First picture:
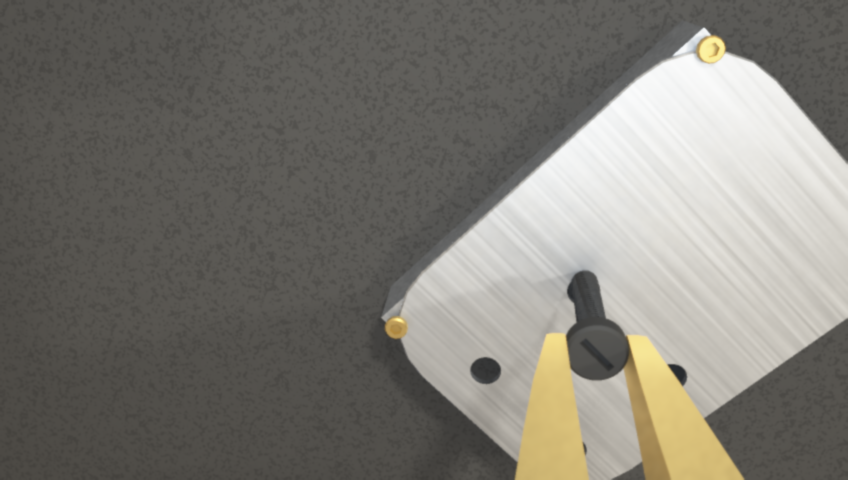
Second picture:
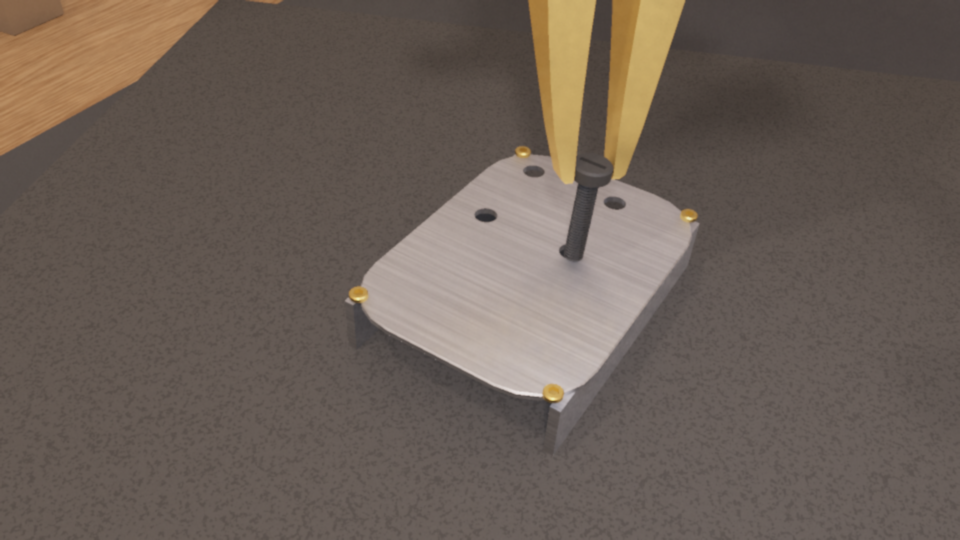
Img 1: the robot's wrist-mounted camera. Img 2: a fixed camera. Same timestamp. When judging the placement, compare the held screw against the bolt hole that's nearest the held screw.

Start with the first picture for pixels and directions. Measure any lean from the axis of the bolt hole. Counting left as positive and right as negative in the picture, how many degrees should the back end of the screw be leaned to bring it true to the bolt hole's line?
-2°
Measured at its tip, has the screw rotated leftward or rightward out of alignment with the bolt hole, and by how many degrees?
Rightward, 2°
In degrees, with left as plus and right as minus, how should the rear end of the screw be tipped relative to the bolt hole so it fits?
-2°
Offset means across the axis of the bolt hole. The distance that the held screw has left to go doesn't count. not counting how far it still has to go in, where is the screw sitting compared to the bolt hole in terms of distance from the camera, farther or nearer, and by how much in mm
nearer, 2.2 mm
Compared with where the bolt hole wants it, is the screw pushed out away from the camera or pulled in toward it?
Pulled in
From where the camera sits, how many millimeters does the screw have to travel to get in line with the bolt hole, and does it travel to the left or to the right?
0.7 mm, to the left
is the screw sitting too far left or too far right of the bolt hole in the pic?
too far right
